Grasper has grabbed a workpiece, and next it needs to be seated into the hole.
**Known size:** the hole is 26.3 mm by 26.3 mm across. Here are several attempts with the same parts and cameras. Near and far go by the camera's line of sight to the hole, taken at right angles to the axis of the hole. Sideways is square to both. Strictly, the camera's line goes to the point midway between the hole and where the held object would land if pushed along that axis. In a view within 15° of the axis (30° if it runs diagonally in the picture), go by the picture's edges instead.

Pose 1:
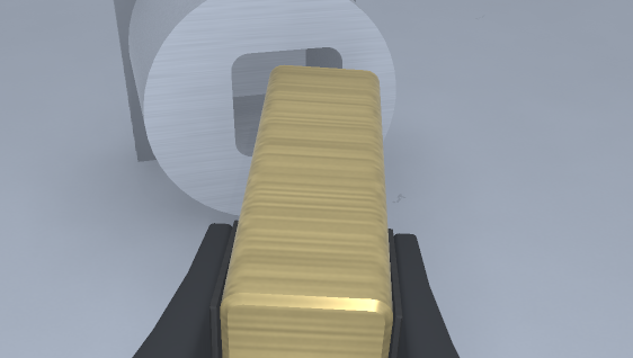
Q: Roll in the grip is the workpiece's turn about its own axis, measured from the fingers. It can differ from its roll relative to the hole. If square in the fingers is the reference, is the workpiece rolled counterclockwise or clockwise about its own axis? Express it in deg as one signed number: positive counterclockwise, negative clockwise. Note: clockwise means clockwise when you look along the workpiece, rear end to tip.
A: 0
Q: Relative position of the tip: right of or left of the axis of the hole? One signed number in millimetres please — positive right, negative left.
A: 5.6
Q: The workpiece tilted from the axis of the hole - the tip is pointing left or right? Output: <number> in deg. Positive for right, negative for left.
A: 16
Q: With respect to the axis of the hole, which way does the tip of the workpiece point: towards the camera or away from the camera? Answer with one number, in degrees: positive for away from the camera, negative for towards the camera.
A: 8
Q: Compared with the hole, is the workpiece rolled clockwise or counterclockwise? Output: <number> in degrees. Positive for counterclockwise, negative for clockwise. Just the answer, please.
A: -1
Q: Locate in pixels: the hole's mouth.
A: (288, 103)

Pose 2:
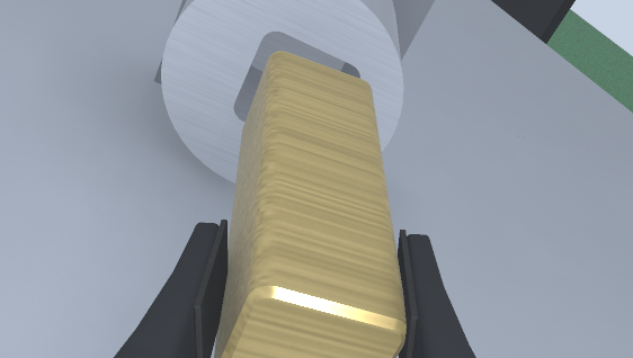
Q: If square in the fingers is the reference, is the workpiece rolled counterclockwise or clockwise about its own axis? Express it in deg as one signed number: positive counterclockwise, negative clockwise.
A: -19
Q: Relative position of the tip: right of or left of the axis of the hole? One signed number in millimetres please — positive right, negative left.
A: 2.9
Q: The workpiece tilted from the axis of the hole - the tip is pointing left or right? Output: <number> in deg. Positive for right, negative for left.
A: -3
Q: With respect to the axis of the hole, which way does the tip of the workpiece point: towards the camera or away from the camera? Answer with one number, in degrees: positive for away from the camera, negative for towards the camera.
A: -1
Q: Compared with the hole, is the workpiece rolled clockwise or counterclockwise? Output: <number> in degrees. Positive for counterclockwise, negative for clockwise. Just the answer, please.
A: 4
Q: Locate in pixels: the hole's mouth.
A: (296, 93)

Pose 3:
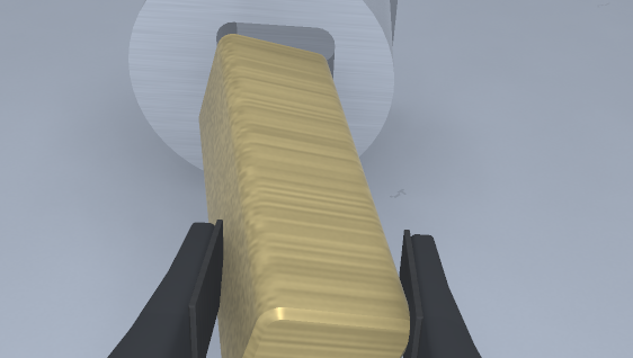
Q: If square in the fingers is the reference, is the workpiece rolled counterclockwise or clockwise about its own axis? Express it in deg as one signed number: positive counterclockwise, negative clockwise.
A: -16
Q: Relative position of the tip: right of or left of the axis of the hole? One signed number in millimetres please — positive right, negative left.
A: -2.6
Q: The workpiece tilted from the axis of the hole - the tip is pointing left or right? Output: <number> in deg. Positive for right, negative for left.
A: -12
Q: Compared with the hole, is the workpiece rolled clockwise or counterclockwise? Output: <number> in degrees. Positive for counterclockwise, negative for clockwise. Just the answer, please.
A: -16
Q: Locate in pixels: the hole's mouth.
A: (276, 78)

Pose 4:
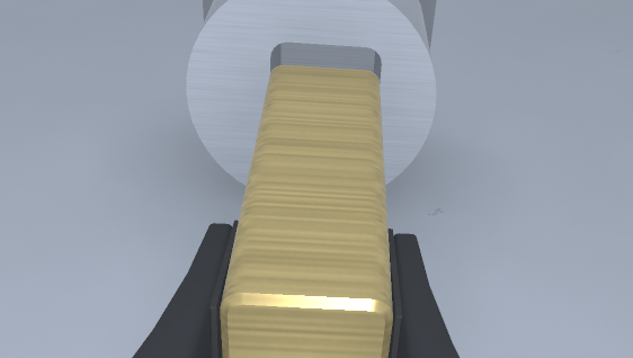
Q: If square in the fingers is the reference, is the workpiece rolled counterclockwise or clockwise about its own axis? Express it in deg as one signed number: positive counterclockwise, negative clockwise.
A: 0
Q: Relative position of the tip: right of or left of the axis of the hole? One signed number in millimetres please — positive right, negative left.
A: 0.0
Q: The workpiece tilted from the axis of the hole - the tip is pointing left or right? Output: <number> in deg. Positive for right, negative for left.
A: 0
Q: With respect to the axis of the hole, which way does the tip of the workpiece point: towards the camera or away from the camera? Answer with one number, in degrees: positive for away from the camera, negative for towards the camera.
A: 0
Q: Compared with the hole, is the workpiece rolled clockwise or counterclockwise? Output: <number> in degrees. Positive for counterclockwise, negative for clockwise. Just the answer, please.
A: 0
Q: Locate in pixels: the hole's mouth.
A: (324, 96)

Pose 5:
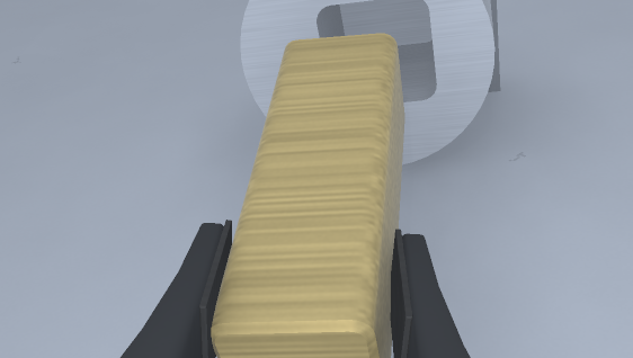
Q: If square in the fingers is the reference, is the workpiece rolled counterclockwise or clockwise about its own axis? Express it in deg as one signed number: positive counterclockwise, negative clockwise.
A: 11
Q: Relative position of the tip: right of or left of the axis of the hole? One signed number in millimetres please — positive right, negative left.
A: -5.7
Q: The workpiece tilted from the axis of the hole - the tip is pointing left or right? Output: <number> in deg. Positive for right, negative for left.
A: -2
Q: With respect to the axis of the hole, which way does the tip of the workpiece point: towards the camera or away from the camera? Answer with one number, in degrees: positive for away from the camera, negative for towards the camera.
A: -5
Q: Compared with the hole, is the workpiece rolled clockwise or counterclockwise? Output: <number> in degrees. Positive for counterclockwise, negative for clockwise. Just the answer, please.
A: -2
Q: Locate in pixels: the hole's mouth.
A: (377, 54)

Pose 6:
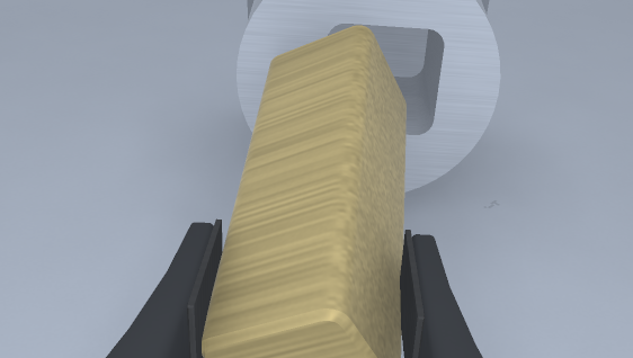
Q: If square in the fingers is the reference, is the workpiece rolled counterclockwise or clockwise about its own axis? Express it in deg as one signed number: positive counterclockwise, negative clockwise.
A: 28
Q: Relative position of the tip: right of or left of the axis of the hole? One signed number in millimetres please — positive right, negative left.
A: -9.7
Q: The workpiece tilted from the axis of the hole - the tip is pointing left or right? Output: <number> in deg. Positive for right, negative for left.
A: 3
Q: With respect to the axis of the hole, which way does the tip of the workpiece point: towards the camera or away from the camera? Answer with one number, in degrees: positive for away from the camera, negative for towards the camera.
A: -8
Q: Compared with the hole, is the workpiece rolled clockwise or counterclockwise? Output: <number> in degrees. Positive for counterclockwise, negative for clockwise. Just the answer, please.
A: 28
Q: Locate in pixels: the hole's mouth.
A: (382, 81)

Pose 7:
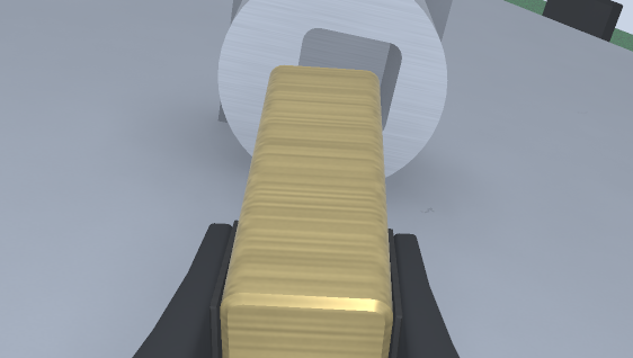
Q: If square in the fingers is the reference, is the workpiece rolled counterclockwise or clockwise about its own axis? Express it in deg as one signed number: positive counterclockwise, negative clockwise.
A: 0
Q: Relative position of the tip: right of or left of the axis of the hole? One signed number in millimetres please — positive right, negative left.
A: -5.3
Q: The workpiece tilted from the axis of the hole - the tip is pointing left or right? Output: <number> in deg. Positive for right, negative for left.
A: 1
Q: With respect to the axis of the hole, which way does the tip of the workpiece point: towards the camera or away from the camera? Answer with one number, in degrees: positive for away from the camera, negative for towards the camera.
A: -6
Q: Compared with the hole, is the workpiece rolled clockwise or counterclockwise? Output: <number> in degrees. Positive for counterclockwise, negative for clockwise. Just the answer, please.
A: 8
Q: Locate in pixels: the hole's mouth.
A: (345, 84)

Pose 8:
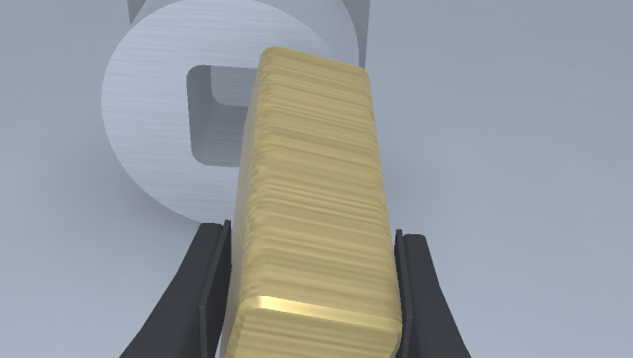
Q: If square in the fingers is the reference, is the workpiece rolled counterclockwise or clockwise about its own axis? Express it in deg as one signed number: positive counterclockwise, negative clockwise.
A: -13
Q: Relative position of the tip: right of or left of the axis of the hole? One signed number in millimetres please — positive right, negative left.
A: 13.1
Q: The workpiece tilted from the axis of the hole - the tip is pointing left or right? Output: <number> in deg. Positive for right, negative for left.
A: -4
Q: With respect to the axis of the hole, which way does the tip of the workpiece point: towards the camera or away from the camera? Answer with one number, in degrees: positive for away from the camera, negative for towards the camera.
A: -3
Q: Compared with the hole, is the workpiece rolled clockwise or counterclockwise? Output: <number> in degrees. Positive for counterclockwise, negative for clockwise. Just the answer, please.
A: -13
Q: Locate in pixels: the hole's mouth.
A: (244, 119)
